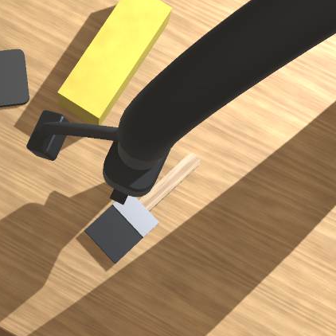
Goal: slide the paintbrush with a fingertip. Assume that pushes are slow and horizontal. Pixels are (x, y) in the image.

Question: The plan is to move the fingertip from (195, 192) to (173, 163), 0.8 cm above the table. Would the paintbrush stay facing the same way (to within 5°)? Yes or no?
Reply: No
